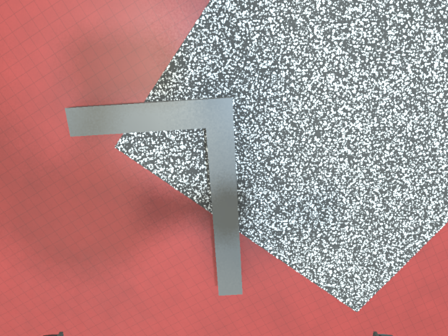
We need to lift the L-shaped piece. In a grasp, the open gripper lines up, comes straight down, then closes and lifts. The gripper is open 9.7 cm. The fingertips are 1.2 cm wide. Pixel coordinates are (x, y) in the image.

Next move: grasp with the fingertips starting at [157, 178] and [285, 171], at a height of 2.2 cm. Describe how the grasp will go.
The fingers miss it, and close on air.
